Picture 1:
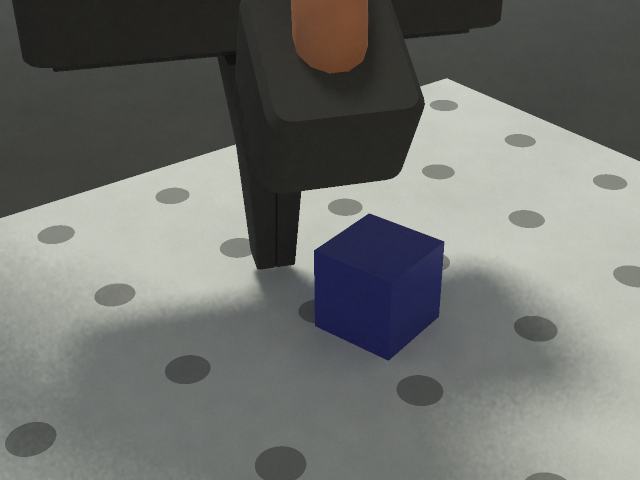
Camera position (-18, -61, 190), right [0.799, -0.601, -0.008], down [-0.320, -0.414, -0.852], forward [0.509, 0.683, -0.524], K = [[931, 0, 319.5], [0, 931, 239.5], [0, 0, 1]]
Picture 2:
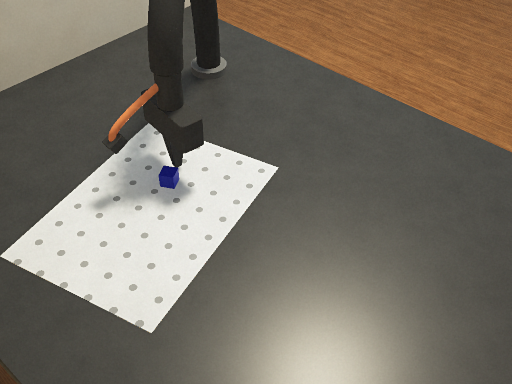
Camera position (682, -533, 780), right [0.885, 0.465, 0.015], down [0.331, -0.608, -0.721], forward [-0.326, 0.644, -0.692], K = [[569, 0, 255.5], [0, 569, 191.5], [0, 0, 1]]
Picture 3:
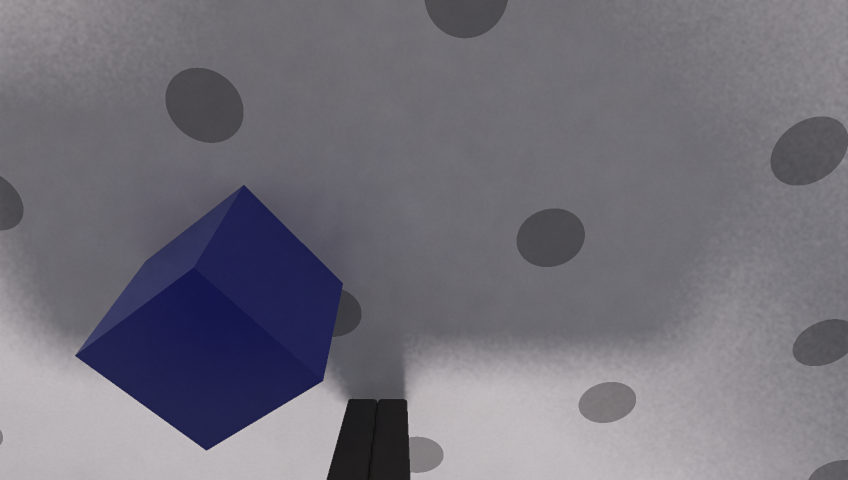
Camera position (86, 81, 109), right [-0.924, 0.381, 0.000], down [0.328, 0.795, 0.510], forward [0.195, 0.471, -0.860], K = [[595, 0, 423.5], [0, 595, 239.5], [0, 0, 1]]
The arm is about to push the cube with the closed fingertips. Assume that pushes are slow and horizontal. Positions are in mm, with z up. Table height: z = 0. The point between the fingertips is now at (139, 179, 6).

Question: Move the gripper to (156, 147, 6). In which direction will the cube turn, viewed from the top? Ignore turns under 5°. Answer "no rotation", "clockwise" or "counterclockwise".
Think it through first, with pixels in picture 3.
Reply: The push goes from (378, 416) to (247, 343).
In picture 3, it goes mostly left.
The center of mass is at (225, 315). Projected to the push's height, it's at (237, 289).
The push's line passes below the center of mass.
Pushing left, below the center of mass, turns it clockwise.
Answer: clockwise

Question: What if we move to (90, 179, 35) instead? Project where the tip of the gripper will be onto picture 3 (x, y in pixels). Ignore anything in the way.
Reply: (605, 462)
